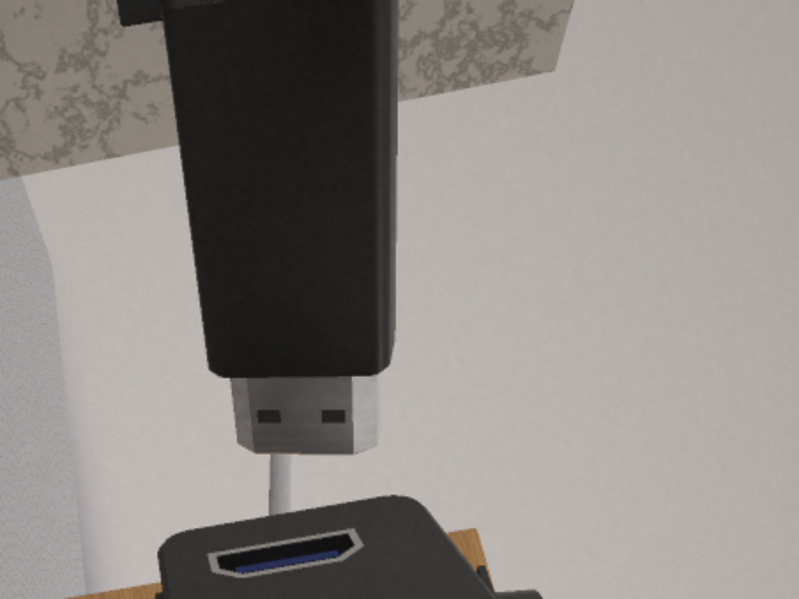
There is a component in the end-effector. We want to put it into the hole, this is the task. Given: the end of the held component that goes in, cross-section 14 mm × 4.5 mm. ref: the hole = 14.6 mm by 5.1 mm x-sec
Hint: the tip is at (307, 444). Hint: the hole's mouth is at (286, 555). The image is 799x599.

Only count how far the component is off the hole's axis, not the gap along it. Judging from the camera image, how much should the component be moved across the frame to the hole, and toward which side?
3.2 mm toward the left
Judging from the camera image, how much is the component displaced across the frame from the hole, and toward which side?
3.2 mm toward the right
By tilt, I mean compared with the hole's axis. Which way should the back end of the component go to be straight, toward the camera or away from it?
Away from the camera, by 9°.
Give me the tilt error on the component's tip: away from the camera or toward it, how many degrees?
Away from the camera, 9°
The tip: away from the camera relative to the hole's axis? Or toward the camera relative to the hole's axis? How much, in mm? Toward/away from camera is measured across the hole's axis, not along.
Away, 0.5 mm
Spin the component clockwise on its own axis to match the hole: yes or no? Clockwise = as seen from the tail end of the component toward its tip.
No
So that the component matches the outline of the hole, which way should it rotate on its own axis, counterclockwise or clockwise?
Counterclockwise
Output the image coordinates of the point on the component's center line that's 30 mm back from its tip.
(286, 105)
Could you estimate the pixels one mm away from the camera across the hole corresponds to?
4.4
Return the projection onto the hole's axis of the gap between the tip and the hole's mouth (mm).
11.9 mm
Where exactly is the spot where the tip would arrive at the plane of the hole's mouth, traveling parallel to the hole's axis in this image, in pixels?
(315, 550)
